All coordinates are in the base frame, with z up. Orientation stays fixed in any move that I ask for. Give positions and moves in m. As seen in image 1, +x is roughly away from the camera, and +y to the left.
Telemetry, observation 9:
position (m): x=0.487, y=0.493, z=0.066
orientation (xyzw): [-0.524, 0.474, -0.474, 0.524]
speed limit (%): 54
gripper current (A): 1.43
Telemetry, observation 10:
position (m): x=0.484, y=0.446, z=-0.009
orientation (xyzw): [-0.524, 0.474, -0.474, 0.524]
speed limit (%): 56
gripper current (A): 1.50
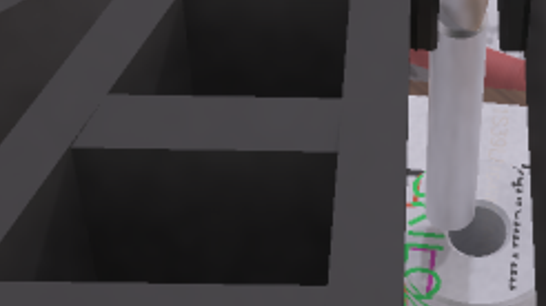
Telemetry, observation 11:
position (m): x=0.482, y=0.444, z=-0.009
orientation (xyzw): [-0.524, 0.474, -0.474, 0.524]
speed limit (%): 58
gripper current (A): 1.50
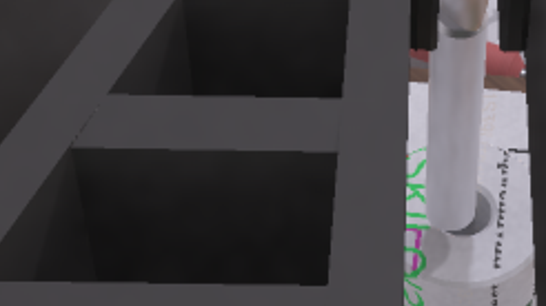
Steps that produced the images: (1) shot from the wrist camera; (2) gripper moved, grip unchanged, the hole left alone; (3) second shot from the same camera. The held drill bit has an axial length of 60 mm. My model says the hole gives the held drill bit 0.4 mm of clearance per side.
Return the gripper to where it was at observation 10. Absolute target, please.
x=0.484, y=0.446, z=-0.009

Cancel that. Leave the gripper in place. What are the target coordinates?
x=0.482, y=0.444, z=-0.009

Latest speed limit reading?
58%
